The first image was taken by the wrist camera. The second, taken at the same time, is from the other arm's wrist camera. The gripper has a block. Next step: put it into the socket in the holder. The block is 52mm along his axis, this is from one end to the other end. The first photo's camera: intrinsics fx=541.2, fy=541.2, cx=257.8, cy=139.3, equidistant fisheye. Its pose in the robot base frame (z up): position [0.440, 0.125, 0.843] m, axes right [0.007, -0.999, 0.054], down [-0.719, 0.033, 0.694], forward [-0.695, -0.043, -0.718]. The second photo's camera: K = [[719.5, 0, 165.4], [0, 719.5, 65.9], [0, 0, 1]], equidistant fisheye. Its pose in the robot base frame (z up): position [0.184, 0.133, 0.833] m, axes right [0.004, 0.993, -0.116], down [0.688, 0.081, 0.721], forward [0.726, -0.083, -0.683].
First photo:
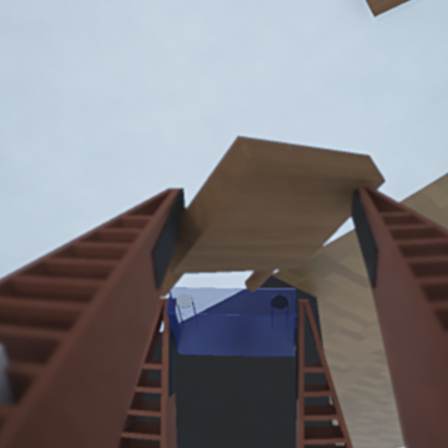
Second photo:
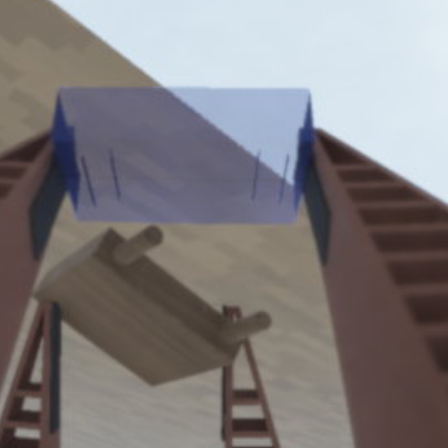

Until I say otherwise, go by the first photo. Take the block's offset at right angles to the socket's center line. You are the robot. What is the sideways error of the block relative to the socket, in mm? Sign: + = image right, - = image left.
-6.4 mm

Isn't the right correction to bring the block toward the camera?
No

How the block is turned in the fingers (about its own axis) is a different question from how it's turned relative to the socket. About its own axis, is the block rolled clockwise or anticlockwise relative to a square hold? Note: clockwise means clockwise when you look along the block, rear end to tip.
Anticlockwise

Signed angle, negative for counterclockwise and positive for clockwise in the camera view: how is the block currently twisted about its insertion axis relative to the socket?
-26°

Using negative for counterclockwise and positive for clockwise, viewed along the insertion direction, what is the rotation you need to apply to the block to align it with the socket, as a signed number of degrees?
+26°
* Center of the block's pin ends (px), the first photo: x=207, y=288
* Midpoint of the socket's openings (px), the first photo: x=231, y=301
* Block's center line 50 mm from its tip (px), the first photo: x=314, y=166
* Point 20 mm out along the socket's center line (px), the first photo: x=227, y=261
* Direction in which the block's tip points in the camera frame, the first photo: [-0.51, 0.69, 0.52]
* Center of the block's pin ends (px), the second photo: x=212, y=278
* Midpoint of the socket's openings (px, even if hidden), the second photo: x=186, y=199
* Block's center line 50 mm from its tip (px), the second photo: x=103, y=329
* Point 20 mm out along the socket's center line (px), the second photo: x=187, y=246
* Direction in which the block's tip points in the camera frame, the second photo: [0.50, -0.49, -0.72]
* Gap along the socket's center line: 18.1 mm
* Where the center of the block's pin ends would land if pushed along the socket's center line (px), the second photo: x=213, y=239
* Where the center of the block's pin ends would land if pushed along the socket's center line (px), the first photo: x=213, y=323
